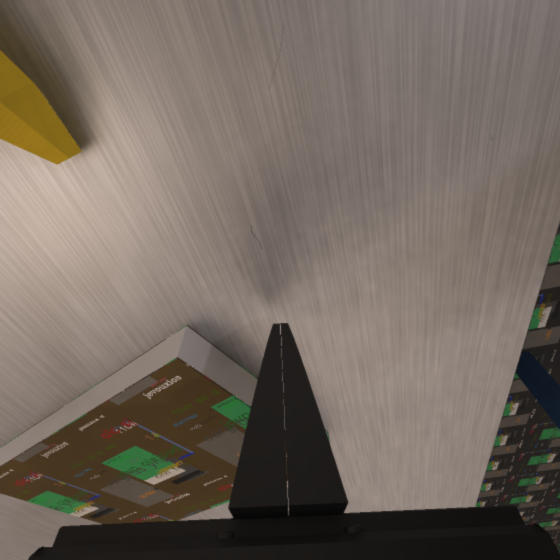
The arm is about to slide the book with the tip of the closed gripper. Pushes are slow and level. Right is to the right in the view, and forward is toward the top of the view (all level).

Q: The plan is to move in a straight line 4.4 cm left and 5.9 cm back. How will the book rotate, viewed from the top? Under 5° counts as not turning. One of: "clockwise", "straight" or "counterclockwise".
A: straight
